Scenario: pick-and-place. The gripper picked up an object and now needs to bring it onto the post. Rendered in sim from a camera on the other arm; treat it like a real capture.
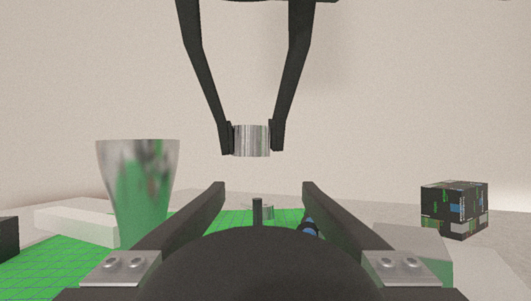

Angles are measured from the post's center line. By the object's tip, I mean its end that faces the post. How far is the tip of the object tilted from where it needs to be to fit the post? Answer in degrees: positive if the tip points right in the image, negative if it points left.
-2°
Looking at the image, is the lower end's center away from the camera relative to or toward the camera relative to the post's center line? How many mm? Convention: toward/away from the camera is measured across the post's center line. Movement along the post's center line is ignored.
Unclear from this view: probably between 5.0 mm toward and 9.0 mm away. I'd look again from closer, or from another side.
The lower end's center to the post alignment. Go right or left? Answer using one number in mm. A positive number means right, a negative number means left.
3.4
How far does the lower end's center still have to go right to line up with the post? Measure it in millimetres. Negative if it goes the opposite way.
3.4
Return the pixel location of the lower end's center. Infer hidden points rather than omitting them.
[250, 156]
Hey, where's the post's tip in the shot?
[257, 198]
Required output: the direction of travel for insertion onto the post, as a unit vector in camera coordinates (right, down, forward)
[0.03, 1.00, 0.02]
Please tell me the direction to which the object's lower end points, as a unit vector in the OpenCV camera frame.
[-0.02, 1.00, 0.01]
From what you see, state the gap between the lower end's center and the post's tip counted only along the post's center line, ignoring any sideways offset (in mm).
28.2 mm
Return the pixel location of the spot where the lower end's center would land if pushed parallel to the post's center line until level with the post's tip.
[252, 198]
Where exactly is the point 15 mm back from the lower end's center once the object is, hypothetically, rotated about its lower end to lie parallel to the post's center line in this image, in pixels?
[250, 133]
